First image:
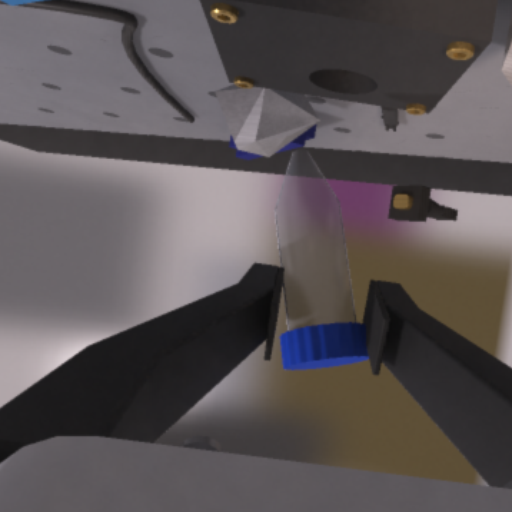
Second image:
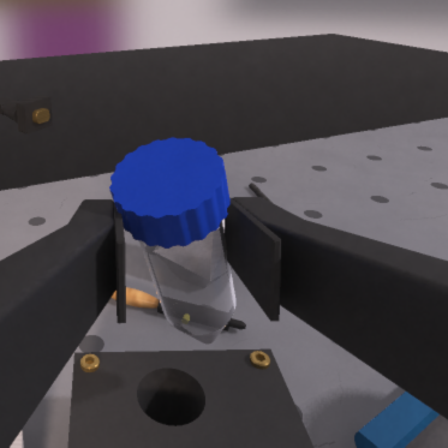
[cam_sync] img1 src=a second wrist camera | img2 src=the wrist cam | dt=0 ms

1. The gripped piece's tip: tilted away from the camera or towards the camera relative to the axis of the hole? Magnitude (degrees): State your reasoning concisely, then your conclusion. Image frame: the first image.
If it were straight, the gripped piece would be seen about 79° from end-on
It's seen about 63° from end-on
Its tail end leans 79 - 63 = 16° towards the camera, so its tip points away from the camera
Answer: 16° away

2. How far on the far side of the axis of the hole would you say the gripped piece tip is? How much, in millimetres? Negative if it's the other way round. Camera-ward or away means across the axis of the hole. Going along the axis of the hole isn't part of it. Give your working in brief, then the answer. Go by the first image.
The first image: tip at [300, 153], hole at [343, 82]
The second image: tip at [207, 336], hole at [170, 395]
Let g be the gap along the axis, d the offset away from the first image's camera, and s the offset to the right in the first image
s ≈ -9.8 mm
In the first image it looks 21.6 mm out along the axis: 0.95 g + 0.31 d + 0.01 s = 21.6
In the second image it looks 16.3 mm out along the axis: 0.66 g + 0.74 d - 0.13 s = 16.3
Solving: g = 22.9 mm, d = -0.1 mm
Answer: -0.1

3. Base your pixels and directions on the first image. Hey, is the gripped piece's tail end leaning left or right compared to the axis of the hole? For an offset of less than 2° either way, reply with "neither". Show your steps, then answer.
Tip at [300, 153]
50 mm back along its center line: [320, 314]
If it were straight, that would be at [277, 316]
The difference has a component of 42.3 px right
At about 3.38 px/mm, that's 42.3 / 3.38 = 12.5 mm
Its tail end leans asin(12.5 / 50) = 14° that way, so its tip points left
Answer: right

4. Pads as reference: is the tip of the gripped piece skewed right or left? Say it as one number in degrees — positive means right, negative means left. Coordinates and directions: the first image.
-14

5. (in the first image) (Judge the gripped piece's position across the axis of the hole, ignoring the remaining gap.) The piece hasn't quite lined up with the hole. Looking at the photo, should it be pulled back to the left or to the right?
It should be pulled back to the right.

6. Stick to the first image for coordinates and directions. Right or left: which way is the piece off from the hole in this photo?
It's off to the left.
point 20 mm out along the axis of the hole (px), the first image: [333, 148]
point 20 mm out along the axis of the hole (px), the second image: [173, 344]
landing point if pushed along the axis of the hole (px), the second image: [202, 394]
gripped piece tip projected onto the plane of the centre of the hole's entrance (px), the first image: [310, 77]

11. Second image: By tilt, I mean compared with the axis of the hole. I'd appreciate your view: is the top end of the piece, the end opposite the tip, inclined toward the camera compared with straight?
Yes

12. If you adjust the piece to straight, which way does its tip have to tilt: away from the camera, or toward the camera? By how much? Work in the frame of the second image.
Toward the camera, 19 degrees
